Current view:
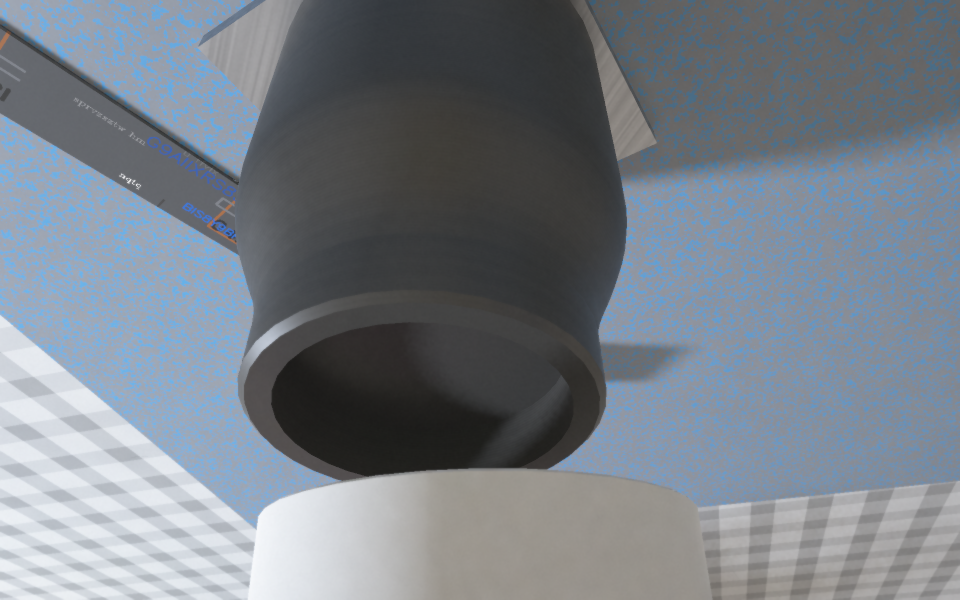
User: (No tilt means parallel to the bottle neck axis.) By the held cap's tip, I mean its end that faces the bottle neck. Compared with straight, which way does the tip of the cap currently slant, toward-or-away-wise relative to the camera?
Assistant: Toward the camera

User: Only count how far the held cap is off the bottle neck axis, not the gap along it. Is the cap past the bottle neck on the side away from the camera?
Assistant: Yes

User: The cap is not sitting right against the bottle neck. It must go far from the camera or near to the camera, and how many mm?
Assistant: Near to the camera, by 4.5 mm.

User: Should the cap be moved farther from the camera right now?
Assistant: No

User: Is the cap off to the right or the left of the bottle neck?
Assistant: It's off to the right.

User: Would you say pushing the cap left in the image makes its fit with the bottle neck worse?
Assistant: No

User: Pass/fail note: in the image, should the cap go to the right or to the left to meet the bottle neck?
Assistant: To the left
